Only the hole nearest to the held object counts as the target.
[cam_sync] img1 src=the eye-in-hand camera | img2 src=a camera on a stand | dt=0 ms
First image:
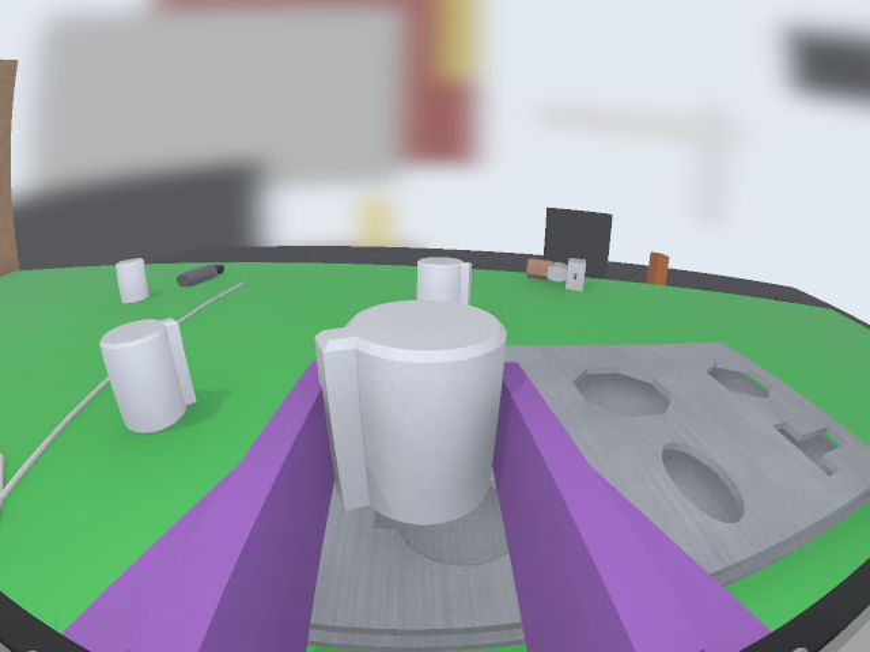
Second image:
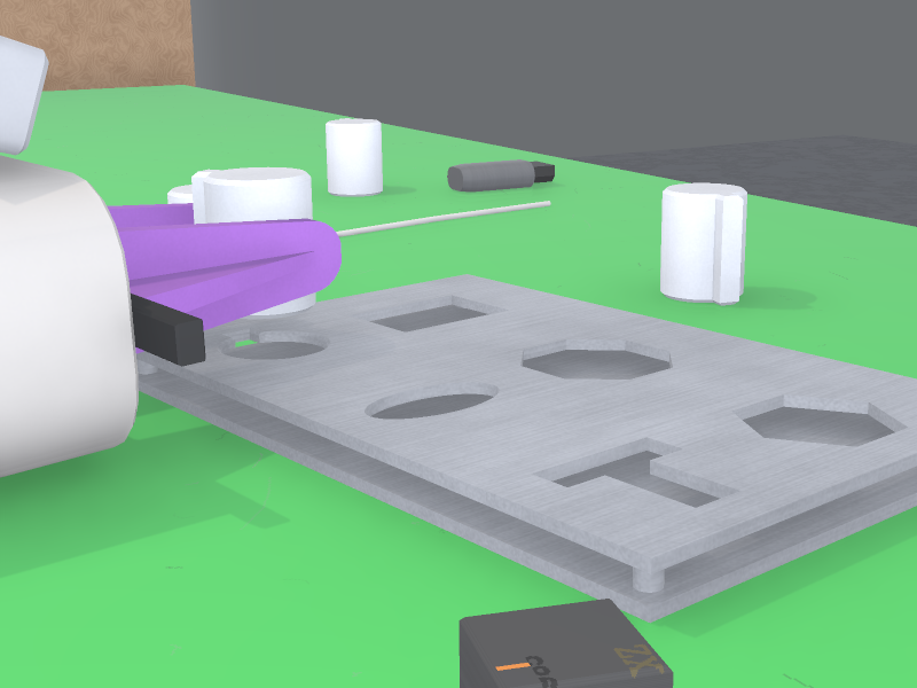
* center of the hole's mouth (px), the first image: [461, 512]
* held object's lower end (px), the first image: [423, 480]
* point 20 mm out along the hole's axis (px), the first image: [468, 437]
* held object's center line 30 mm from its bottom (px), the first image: [424, 342]
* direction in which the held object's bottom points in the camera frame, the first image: [-0.02, 0.94, 0.34]
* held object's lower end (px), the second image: [263, 307]
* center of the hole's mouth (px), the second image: [274, 344]
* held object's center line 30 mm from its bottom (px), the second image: [257, 188]
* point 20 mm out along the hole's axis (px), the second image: [270, 265]
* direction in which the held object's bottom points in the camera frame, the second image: [0.01, 0.97, 0.25]
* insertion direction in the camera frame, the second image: [0.01, 0.97, 0.25]
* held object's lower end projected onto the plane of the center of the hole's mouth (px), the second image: [265, 337]
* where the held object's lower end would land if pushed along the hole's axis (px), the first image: [423, 505]
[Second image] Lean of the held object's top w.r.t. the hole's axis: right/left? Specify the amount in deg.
0°
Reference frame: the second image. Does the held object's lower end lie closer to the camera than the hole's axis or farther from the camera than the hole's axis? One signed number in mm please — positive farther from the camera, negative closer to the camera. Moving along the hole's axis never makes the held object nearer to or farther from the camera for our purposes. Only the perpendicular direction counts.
7.9
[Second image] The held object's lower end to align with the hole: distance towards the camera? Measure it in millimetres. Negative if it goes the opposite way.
7.9
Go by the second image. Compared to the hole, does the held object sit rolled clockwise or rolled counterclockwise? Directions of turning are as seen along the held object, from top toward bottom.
counterclockwise
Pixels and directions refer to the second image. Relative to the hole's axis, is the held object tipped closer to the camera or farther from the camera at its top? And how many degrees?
0°
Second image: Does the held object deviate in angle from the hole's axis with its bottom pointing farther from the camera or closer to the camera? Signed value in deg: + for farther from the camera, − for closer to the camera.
0
